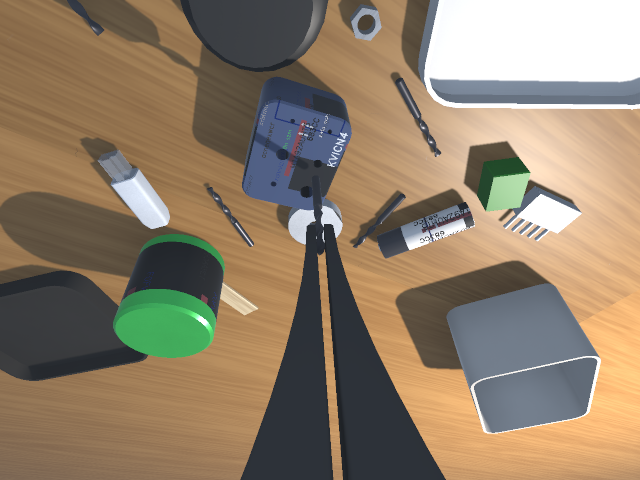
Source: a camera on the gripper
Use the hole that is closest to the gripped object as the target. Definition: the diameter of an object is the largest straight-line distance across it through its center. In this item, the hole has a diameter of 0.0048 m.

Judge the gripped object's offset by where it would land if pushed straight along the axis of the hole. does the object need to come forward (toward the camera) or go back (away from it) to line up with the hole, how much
forward, 5 mm

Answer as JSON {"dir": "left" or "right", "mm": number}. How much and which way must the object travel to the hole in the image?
{"dir": "right", "mm": 2}
